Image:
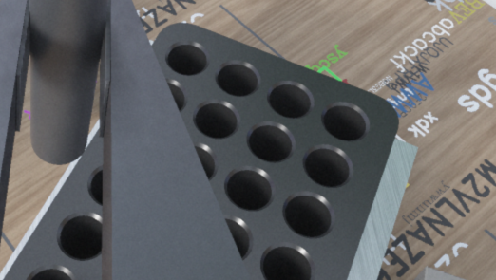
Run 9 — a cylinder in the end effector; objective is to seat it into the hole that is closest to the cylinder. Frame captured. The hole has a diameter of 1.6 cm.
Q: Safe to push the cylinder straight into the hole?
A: Not yet. Tilt the cylinder's top 4.1 degrees to the left and 7.5 degrees away from the viewer, pivoting on its tip. Move the cylinder 5.0 mm to the right and 0.6 mm away from the viewer. Then guide it straight in.
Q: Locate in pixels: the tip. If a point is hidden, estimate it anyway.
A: [59, 138]
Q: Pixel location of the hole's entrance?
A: [83, 235]
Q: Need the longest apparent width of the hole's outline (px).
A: 47 px
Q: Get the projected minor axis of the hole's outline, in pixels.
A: 43 px
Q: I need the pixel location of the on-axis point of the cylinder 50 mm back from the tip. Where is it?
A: [66, 40]
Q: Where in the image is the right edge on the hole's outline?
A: [106, 233]
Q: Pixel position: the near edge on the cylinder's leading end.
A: [60, 165]
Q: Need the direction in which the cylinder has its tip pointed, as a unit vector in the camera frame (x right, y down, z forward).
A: [-0.08, 0.51, 0.86]
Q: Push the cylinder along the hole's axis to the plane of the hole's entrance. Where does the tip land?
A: [68, 238]
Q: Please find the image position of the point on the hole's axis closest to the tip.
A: [77, 135]
